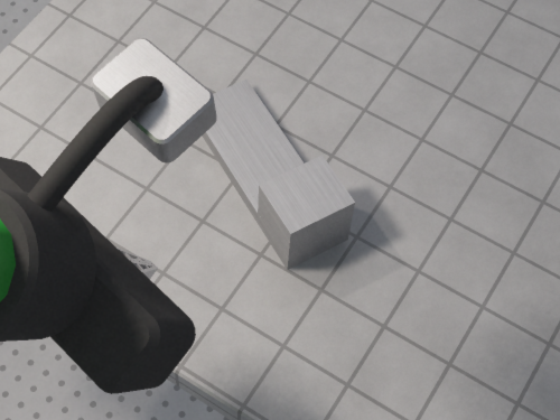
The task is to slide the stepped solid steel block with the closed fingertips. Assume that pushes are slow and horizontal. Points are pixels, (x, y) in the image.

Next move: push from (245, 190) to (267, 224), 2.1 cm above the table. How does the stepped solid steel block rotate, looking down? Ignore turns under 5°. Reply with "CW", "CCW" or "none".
CCW
